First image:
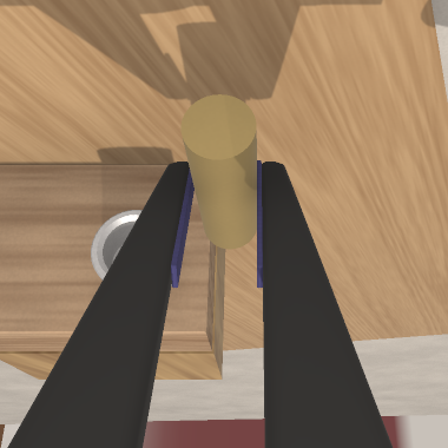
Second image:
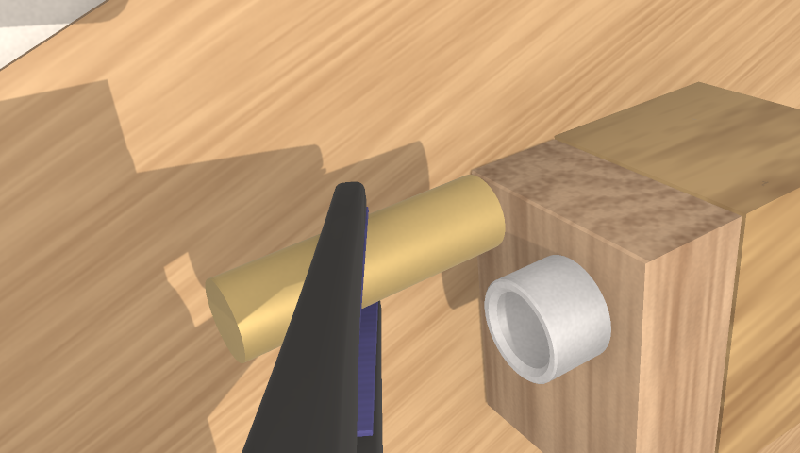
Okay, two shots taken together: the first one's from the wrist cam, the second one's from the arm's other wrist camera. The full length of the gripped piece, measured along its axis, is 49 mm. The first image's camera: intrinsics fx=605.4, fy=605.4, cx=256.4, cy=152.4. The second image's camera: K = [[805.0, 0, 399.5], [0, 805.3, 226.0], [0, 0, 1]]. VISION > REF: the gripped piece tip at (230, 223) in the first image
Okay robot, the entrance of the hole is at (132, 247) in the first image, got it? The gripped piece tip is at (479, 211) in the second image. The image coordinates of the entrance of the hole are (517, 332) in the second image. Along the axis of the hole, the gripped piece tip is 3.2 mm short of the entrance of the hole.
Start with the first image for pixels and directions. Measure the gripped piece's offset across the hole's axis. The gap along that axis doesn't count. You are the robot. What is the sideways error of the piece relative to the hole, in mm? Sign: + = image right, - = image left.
+25.7 mm

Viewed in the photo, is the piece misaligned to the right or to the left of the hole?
Right

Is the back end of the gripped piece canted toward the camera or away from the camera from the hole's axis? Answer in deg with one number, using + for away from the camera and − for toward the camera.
-1

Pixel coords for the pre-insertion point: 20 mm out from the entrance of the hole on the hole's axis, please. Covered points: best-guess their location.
(116, 216)

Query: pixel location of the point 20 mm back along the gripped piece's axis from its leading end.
(226, 191)

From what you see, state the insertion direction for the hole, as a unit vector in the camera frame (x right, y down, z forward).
[0.00, 0.49, 0.87]

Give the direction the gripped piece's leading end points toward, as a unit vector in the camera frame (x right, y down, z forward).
[0.01, 0.47, 0.88]

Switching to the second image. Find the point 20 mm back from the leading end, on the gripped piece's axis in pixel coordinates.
(386, 251)

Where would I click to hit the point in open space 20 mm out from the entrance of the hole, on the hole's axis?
(431, 375)

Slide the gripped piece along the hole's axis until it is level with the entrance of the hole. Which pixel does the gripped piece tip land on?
(494, 205)

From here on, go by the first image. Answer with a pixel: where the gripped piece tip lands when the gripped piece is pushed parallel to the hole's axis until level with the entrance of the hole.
(231, 227)

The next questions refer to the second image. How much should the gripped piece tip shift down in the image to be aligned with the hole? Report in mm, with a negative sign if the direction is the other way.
23.1

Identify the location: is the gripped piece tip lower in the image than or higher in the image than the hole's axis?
Higher
